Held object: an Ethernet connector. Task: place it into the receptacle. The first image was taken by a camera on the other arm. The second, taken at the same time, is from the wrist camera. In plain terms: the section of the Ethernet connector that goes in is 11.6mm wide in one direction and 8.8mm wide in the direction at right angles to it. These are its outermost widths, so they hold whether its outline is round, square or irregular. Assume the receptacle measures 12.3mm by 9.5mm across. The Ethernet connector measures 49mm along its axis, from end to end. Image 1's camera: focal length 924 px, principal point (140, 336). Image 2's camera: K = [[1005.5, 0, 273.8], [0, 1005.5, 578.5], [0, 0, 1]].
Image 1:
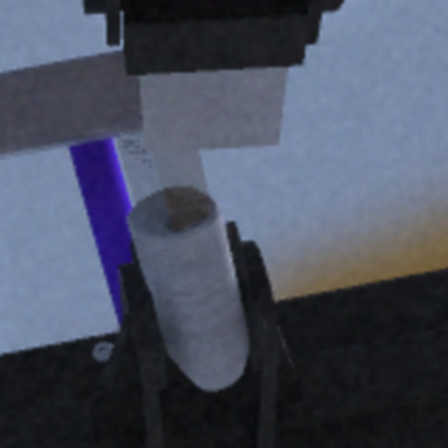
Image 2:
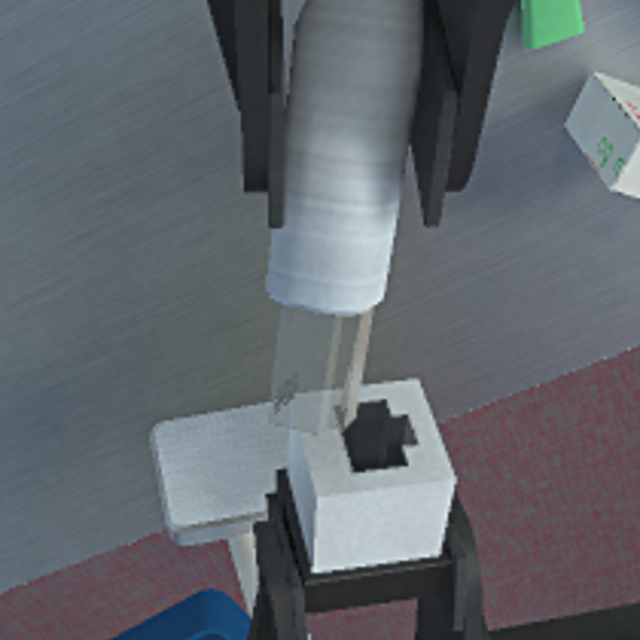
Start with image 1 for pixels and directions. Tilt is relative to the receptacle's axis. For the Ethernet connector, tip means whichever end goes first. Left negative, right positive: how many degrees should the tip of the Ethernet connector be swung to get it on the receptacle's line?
11°
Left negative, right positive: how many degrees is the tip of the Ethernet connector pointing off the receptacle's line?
-11°
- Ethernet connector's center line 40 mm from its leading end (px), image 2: (357, 63)
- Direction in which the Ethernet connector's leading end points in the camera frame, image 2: [-0.11, 0.86, 0.50]
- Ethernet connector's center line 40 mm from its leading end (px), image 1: (204, 332)
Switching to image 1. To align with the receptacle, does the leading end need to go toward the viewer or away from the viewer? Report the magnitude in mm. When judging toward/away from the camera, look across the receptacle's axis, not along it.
Away, 0.6 mm
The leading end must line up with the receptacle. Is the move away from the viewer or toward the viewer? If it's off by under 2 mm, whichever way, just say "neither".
neither
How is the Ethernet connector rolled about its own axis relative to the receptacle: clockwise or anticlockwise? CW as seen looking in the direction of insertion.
Clockwise
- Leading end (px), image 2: (308, 415)
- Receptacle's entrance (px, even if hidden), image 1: (207, 96)
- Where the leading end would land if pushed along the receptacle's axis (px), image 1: (148, 102)
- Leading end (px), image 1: (149, 124)
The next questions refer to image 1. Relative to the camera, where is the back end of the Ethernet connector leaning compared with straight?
Toward the camera
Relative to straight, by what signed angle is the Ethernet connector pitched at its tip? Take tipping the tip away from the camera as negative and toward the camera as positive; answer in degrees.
-22°
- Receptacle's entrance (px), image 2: (370, 435)
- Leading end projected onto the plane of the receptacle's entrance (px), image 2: (307, 441)
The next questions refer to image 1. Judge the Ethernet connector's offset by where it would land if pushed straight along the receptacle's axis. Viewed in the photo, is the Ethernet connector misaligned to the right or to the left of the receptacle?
Left
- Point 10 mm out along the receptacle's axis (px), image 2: (376, 378)
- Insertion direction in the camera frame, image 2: [0.00, 0.59, 0.81]
